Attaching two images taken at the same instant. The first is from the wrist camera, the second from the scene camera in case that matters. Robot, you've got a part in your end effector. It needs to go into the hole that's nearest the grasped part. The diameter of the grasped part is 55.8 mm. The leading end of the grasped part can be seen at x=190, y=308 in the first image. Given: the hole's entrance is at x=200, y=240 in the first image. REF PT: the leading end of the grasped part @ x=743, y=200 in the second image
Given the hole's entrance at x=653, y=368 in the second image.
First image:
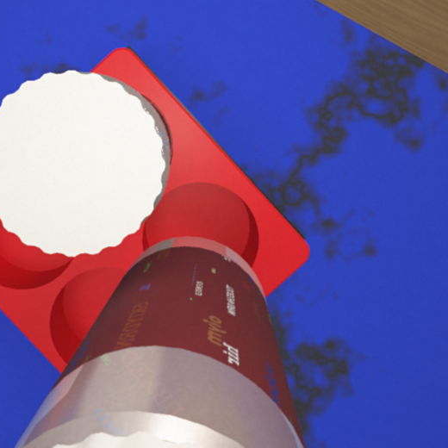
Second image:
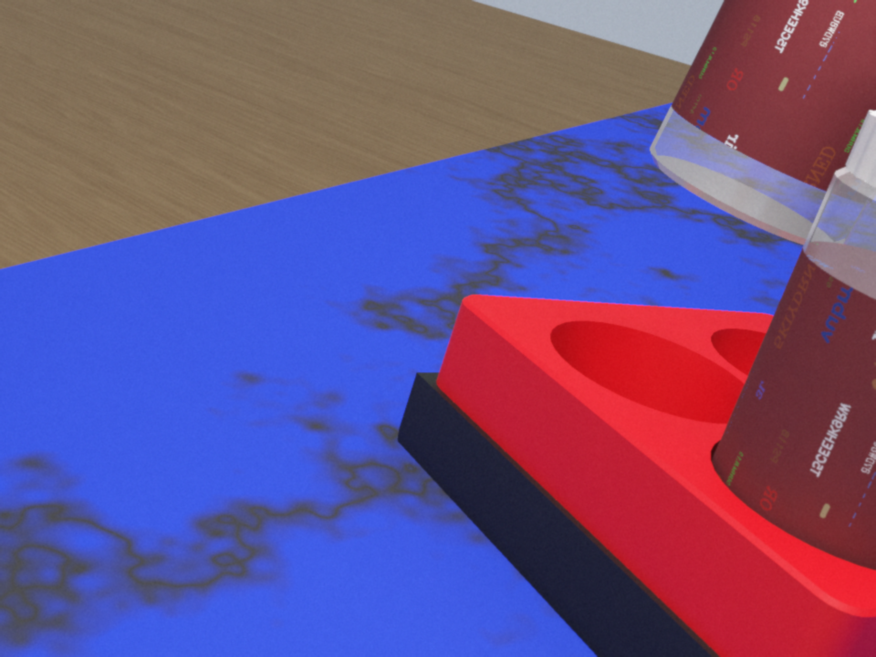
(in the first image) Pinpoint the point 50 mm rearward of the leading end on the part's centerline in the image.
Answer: x=176, y=398
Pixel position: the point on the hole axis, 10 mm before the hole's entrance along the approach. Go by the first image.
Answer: x=202, y=246
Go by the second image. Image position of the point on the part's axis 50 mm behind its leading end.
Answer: x=842, y=19
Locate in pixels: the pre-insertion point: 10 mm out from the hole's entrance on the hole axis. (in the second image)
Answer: x=667, y=335
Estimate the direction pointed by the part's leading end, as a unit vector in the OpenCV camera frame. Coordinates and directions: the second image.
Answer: [-0.39, 0.85, 0.37]
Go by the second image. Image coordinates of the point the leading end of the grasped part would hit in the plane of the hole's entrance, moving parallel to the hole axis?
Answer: x=678, y=362
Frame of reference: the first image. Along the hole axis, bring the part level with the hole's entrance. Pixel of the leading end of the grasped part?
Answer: x=186, y=263
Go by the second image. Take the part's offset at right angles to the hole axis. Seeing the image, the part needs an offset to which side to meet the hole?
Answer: The left
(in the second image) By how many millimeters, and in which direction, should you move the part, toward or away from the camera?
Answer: 12.4 mm toward the camera
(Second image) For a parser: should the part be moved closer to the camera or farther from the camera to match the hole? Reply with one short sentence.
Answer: It should be moved closer to the camera.
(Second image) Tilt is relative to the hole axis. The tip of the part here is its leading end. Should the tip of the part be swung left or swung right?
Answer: It should be swung right.
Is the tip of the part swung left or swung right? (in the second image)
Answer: It's swung left.
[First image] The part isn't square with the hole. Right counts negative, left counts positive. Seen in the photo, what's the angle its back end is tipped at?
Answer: 6.5°
